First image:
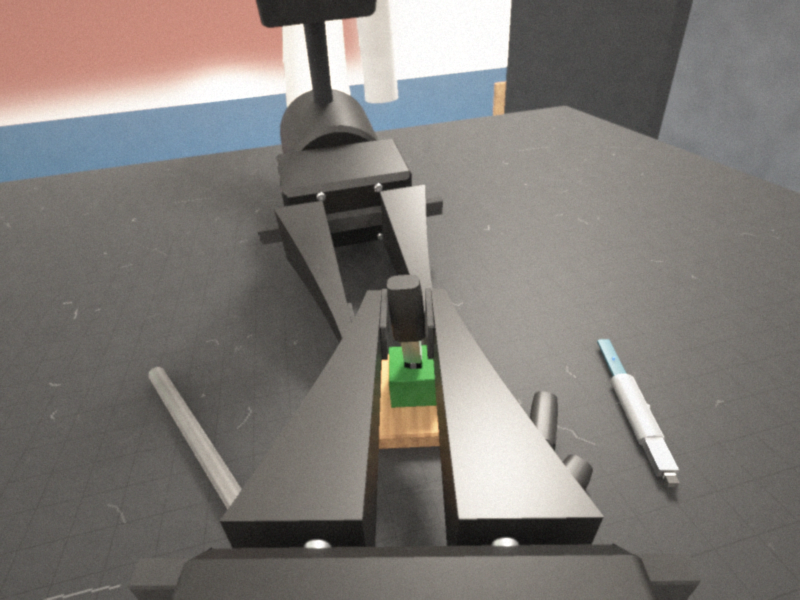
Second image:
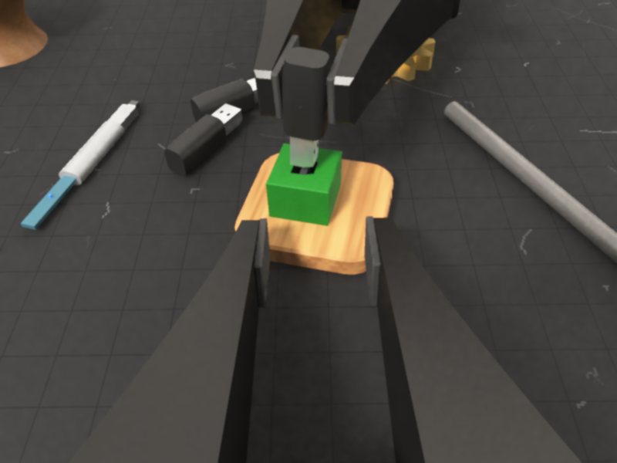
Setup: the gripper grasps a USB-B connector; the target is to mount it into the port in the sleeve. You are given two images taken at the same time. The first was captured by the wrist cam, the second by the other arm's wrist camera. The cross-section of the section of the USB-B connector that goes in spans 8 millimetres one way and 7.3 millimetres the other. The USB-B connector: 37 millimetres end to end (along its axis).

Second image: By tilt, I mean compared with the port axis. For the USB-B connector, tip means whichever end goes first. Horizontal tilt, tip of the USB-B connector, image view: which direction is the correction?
Right
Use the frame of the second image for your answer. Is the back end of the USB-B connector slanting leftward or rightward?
It slants rightward.
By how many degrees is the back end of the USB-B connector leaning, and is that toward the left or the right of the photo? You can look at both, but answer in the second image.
2°, toward the right.
